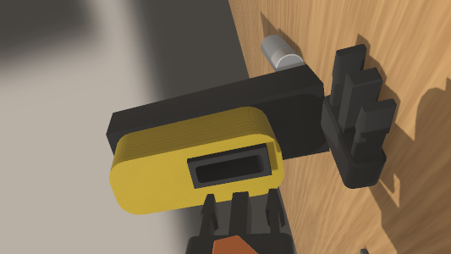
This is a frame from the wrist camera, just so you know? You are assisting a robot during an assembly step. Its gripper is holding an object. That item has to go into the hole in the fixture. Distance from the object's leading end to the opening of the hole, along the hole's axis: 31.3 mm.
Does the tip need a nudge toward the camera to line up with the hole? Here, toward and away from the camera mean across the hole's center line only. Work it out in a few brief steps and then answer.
Tip at (242, 200), hole at (229, 169)
Gap along the axis ≈ 31.3 mm
Pushed straight in, it lands at (232, 156)
Its miss has a component of 11.8 px toward the camera
Scale that way ≈ 1.92 px/mm
Offset = 11.8 / 1.92 = 6.1 mm
So: No

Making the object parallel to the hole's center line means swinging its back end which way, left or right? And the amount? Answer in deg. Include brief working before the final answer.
Tip at (242, 200)
10 mm back along its center line: (241, 216)
If it were straight, that would be at (246, 217)
The difference has a component of 4.6 px left
At about 2.99 px/mm, that's 4.6 / 2.99 = 1.5 mm
Its back end leans asin(1.5 / 10) = 9° that way, so its tip points right
So: 9° right

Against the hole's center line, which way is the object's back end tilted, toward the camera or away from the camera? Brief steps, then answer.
If it were straight, the object would be seen about 38° from end-on
It's seen about 34° from end-on
Its back end leans 38 - 34 = 4° toward the camera, so its tip points away from the camera
So: Toward

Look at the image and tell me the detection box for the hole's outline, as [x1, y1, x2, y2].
[194, 153, 264, 183]

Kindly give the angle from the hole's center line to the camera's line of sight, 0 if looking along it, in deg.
33
